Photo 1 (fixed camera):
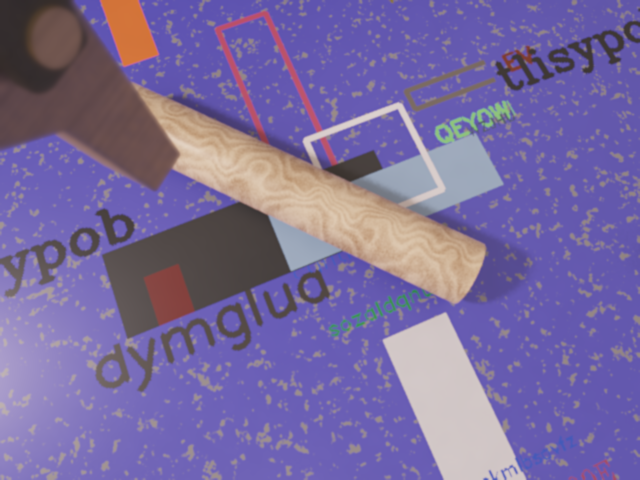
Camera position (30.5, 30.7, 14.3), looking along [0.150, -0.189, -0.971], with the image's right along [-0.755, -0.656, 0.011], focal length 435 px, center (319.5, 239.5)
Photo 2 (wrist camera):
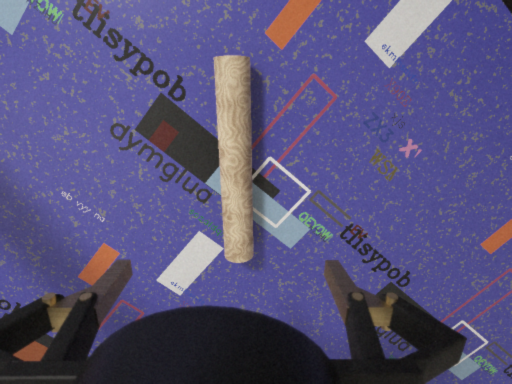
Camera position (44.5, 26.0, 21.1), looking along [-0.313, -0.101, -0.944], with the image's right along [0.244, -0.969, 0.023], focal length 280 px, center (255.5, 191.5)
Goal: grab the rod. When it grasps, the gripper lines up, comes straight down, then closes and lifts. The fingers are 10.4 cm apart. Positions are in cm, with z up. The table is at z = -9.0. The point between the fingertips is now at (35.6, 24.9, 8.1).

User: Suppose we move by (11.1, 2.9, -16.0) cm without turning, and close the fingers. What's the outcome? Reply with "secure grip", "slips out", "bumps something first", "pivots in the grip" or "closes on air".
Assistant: secure grip
